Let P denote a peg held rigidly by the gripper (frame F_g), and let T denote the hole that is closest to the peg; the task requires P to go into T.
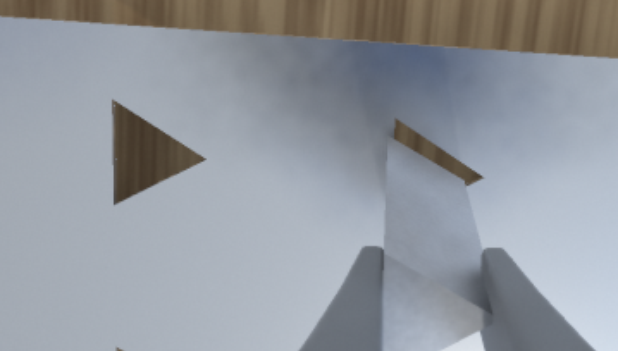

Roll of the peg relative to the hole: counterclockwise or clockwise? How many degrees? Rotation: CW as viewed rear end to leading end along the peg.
3.0° counterclockwise
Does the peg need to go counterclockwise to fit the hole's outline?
No
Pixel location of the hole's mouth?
(422, 173)
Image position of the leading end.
(412, 179)
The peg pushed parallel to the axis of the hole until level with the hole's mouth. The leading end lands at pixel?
(412, 175)
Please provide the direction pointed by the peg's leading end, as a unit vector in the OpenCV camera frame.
[0.01, -0.33, 0.94]
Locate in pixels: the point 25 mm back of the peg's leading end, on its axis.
(415, 221)
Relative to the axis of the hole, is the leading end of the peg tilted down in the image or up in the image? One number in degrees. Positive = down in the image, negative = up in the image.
-1.3
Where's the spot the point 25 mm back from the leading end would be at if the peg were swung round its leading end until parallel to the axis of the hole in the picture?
(415, 217)
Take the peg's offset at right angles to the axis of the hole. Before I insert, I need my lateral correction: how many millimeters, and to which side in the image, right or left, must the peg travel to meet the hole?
2 mm, right
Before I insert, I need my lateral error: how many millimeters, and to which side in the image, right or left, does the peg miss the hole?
2 mm, left
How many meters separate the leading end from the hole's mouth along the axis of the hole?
Can't tell exactly when looking along the axis: probably 0.000 to 0.008 m. A side view would help.
